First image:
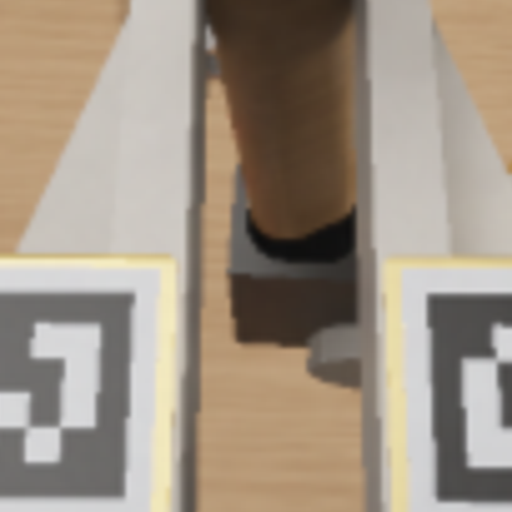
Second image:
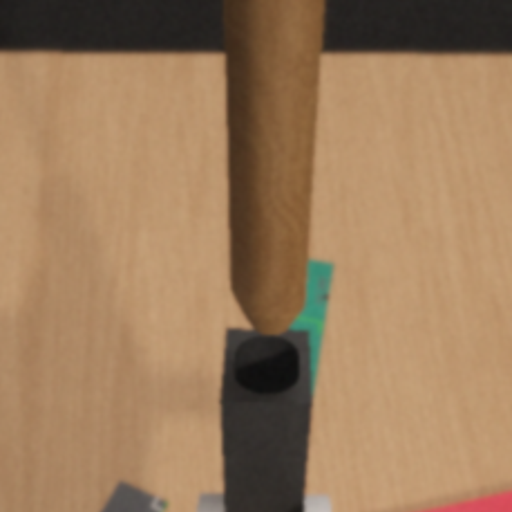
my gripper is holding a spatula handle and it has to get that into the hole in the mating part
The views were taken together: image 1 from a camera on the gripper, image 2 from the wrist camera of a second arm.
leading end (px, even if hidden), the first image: [304, 204]
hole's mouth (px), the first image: [304, 222]
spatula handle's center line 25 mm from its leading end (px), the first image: [296, 130]
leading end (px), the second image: [266, 320]
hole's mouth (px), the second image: [267, 363]
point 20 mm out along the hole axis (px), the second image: [269, 237]
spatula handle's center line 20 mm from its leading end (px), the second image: [269, 174]
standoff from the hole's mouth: 8 mm
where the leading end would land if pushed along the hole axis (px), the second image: [265, 363]
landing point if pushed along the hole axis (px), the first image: [304, 223]
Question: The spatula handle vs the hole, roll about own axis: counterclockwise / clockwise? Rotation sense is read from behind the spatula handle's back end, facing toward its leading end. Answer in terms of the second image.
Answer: counterclockwise
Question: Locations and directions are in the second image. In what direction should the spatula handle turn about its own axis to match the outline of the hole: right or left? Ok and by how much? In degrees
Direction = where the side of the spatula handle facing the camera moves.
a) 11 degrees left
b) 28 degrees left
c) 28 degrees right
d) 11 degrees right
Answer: b
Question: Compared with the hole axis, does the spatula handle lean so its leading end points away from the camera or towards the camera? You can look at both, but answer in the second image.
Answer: towards
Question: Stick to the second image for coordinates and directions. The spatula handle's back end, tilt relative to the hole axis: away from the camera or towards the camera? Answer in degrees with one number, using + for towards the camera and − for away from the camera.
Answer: -3
